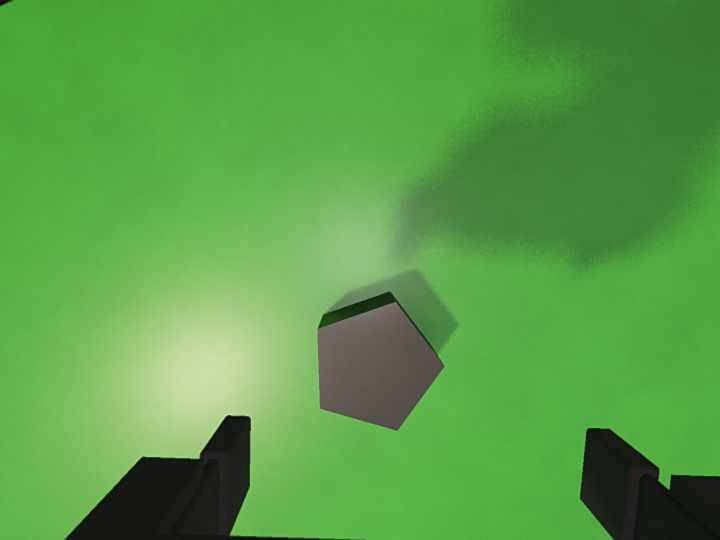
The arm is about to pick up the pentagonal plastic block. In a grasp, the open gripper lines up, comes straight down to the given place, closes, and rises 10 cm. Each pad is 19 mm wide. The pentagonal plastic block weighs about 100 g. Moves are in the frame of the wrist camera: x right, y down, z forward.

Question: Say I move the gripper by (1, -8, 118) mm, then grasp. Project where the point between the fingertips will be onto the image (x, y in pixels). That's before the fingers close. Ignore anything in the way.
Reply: (389, 350)

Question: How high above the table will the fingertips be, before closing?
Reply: 18 mm

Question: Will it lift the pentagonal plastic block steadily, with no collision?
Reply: Yes.

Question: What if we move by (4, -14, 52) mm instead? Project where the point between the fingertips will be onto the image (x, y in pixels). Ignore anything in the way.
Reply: (410, 366)

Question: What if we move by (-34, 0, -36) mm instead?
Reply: (268, 539)

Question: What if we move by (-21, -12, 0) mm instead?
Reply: (342, 417)

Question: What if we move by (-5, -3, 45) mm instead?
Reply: (387, 399)

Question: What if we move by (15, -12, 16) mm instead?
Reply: (456, 398)

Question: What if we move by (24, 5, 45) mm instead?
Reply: (461, 420)

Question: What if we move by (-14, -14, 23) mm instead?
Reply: (367, 385)

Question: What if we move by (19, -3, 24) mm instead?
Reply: (462, 416)
